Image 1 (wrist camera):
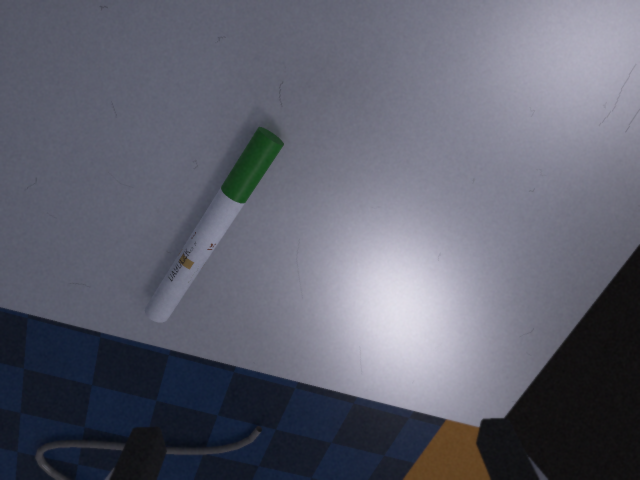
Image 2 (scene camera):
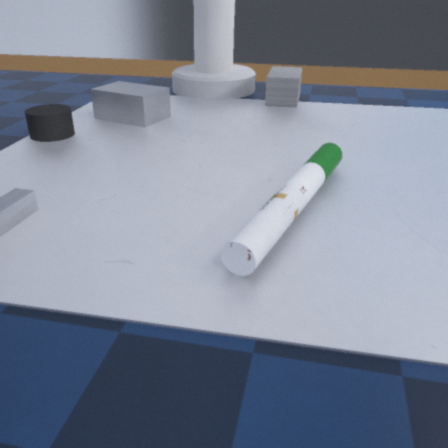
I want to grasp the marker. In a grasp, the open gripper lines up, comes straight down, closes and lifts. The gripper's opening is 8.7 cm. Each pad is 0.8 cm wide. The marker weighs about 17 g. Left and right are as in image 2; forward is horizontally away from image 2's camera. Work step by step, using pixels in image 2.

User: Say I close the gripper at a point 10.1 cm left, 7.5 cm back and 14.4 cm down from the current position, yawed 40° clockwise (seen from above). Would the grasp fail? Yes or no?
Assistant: Open fingertips: [142, 235] and [322, 295]
Their height above the table: 0.5 cm
Way in: clear.
The fingers overlap it by 1.1 cm from their tips.
Width at the pads: 1.5 cm
Once gripped, the pads press on it head-on.
Weight: about 17 g
Center of mass: [294, 194], 7.0 cm horizontally from the middle of where it's gripped
The pads can hold that.
Answer: No
